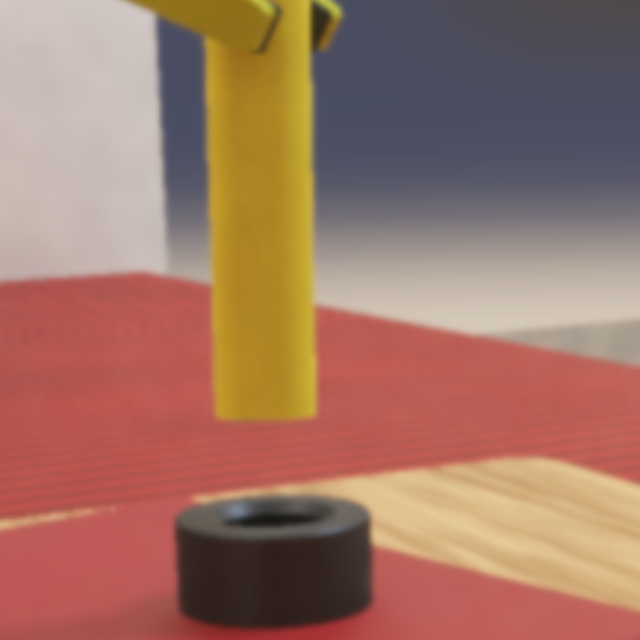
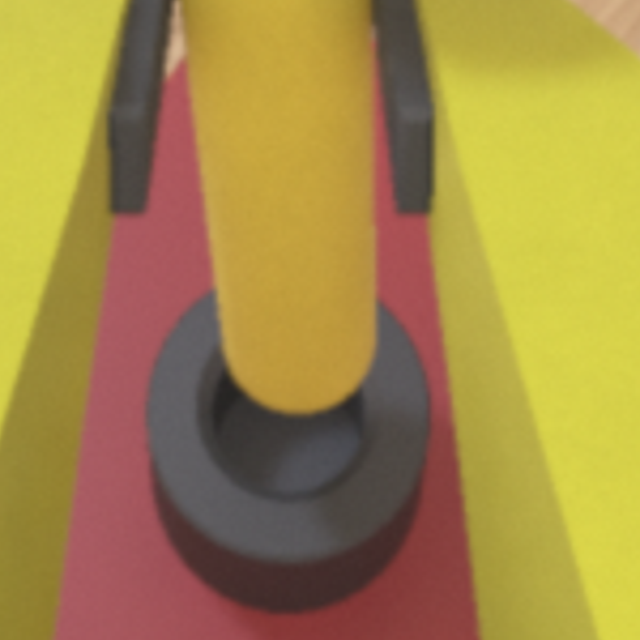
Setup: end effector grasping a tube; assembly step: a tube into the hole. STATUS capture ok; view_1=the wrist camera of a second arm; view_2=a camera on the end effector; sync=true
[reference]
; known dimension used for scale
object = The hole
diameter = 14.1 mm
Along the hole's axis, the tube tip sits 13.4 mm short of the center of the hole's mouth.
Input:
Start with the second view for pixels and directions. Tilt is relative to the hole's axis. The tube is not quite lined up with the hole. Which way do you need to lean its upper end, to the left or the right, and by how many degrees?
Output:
To the right, 3°
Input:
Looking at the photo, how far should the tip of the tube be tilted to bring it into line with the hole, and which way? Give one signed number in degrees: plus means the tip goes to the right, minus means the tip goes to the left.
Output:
-3°
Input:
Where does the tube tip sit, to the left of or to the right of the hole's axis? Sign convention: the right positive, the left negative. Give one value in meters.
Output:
0.001
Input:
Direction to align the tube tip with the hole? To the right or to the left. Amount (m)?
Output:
left, 0.001 m
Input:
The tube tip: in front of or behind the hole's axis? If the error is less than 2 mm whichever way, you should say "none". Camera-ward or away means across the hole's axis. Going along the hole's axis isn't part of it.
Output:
none
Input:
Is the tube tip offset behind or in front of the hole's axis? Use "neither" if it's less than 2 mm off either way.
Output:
neither
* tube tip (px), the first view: (265, 414)
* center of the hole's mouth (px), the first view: (272, 513)
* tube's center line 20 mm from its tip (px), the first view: (262, 259)
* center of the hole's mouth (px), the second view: (288, 402)
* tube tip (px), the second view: (299, 333)
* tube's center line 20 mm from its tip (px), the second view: (291, 212)
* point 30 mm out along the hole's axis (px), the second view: (292, 232)
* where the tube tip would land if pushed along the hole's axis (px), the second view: (297, 403)
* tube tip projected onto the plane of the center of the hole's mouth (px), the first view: (269, 514)
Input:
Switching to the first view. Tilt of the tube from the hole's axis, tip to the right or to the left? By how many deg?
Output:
left, 1 degree
